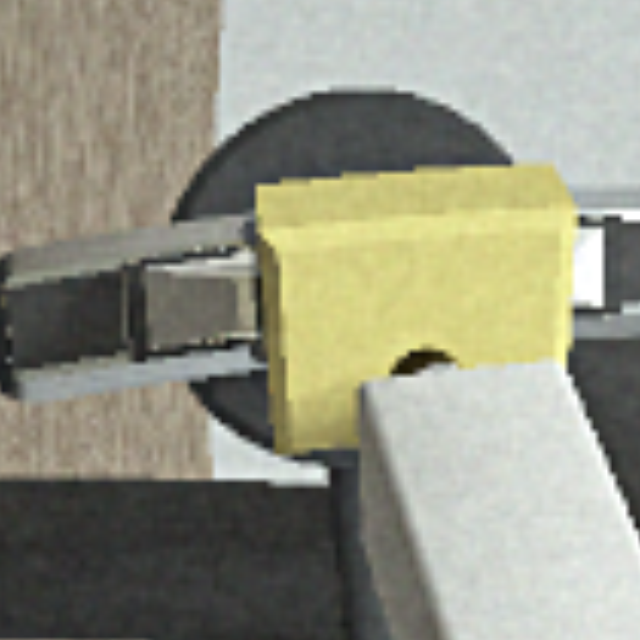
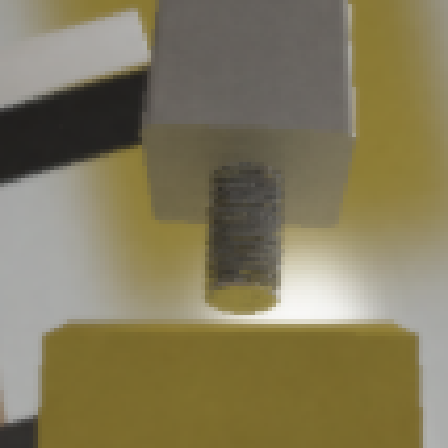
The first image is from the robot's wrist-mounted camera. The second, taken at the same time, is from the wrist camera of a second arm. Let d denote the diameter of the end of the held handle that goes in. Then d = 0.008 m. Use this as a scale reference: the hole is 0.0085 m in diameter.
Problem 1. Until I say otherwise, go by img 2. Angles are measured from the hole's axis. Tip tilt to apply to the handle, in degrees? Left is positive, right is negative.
-2°
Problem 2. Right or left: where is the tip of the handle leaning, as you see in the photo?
left
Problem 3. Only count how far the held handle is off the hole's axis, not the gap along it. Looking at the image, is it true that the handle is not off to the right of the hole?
No
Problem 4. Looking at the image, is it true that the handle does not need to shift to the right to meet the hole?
Yes
